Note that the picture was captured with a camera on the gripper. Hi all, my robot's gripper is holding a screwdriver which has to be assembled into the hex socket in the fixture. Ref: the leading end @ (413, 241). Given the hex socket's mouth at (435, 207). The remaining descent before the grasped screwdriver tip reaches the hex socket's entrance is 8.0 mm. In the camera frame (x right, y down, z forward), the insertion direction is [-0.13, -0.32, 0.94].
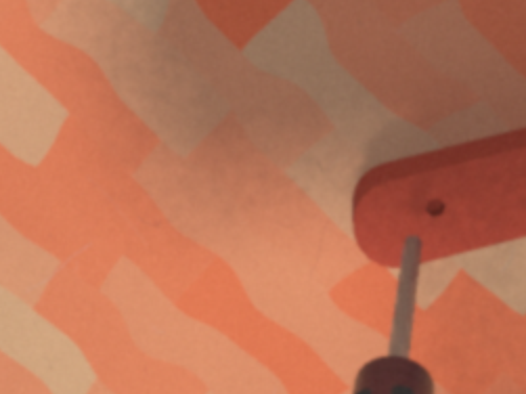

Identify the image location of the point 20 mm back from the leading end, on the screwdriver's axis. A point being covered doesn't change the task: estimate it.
(404, 305)
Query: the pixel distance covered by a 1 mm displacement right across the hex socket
5.5
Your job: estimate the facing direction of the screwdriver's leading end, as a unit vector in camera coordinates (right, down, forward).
[0.01, -0.53, 0.85]
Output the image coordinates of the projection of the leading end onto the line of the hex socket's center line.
(439, 219)
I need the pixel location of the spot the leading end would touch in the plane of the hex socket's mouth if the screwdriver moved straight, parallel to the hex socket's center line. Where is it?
(410, 229)
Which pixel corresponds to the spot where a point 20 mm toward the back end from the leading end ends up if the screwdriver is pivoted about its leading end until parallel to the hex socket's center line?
(421, 279)
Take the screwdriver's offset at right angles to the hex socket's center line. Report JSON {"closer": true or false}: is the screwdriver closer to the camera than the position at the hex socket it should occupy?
{"closer": false}
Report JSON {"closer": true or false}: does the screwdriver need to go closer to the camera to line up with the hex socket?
{"closer": true}
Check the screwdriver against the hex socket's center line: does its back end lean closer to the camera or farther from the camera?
farther
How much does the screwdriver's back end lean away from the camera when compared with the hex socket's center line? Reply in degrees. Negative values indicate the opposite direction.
+11.0
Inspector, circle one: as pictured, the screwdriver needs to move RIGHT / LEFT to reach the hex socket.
Right
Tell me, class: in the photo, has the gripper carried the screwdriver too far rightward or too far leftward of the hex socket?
It has carried it too far leftward.
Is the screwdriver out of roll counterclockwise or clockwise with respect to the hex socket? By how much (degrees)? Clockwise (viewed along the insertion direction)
Unclear from this view: probably between 32.0° clockwise and 4.0° clockwise. I'd look again from closer, or from another side.
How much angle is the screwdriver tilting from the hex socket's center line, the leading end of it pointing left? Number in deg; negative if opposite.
-10.8
